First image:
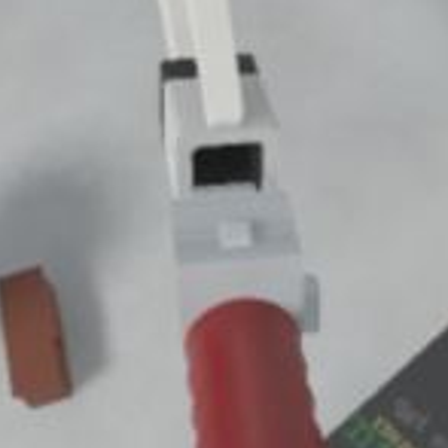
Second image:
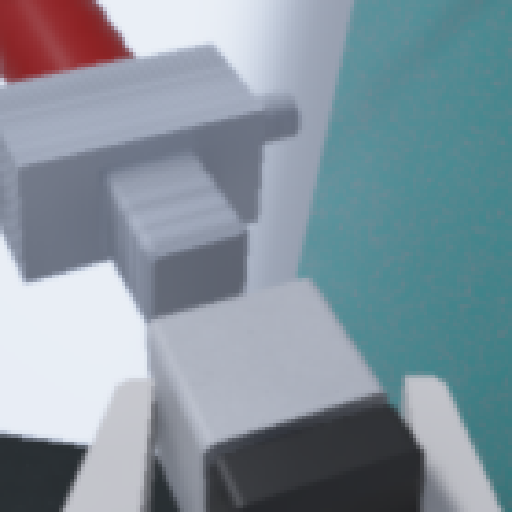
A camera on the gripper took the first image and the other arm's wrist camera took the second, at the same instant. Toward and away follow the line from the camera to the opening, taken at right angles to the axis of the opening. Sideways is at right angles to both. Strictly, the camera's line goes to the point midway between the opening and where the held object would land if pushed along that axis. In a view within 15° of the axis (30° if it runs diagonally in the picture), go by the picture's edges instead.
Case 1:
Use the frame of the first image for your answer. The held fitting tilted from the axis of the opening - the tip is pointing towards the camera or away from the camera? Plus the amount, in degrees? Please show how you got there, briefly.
If it were straight, the held fitting would be seen about 41° from end-on
It's seen about 36° from end-on
Its rear end leans 41 - 36 = 5° towards the camera, so its tip points away from the camera
Answer: away, 5°

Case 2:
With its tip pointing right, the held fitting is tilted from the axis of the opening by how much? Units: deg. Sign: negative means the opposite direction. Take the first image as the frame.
3

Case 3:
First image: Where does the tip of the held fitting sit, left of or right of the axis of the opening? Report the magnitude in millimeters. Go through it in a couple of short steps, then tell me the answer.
Tip at [222, 212], opening at [227, 172]
Gap along the axis ≈ 11.5 mm
Pushed straight in, it lands at [212, 174]
Its miss has a component of 14.5 px left
Scale that way ≈ 5.19 px/mm
Offset = 14.5 / 5.19 = 2.8 mm
Answer: left, 2.8 mm
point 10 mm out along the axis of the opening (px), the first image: [236, 205]
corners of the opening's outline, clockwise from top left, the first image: [191, 146], [264, 140], [261, 197], [191, 204]
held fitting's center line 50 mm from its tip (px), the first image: [253, 413]
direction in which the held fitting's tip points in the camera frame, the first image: [-0.10, -0.58, 0.81]
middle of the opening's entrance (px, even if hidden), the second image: [233, 366]
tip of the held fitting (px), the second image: [200, 284]
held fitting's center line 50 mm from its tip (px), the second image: [67, 66]
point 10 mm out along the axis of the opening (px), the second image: [204, 311]
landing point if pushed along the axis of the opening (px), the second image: [234, 347]

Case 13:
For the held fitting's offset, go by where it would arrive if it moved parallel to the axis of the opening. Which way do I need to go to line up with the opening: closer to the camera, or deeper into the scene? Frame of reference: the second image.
Deeper into the scene.

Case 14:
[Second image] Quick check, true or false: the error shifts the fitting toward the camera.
True
